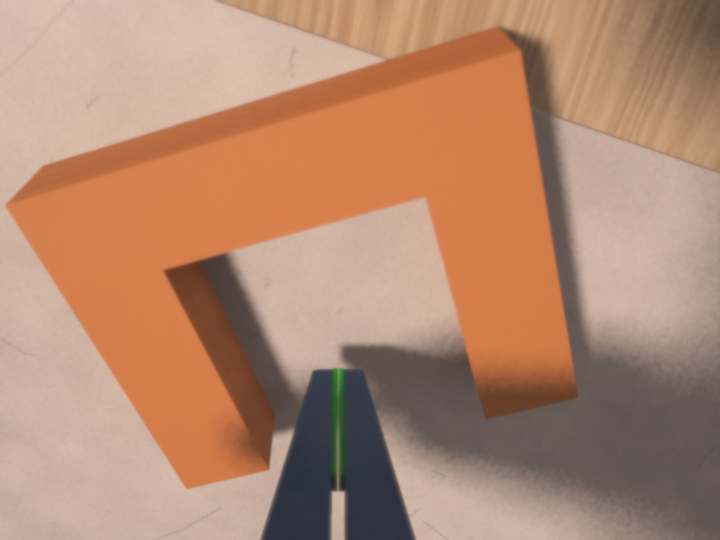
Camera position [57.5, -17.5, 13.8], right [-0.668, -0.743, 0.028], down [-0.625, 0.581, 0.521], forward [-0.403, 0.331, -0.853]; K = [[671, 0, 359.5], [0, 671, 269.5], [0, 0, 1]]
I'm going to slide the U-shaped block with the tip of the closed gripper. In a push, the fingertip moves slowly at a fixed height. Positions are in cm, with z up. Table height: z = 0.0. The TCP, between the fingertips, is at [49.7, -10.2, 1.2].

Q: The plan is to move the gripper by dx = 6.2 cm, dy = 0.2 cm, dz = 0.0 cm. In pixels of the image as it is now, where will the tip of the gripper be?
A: [127, 212]

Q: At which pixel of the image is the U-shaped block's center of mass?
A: [311, 259]

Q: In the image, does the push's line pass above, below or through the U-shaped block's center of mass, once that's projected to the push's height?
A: Below it

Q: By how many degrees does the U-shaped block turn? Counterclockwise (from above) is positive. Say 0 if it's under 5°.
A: -11
